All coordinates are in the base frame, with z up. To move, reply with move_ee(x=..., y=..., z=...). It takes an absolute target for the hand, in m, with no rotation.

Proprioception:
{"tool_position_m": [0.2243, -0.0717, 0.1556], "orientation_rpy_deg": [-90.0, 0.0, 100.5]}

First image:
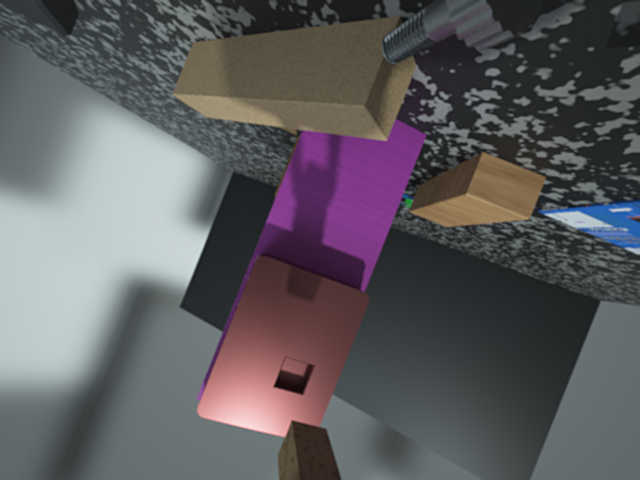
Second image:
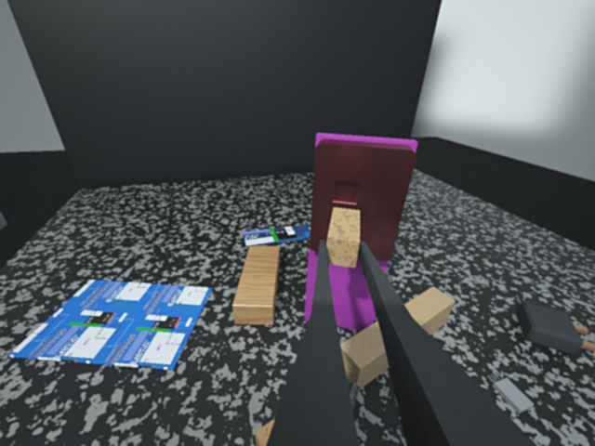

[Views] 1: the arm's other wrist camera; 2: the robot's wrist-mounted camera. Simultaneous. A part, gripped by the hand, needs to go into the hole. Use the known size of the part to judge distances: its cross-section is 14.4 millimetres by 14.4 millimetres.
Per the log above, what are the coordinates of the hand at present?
[0.2243, -0.0717, 0.1556]
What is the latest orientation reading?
[-90.0, 0.0, 100.5]
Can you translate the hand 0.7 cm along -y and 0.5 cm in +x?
move_ee(x=0.2293, y=-0.0787, z=0.1556)
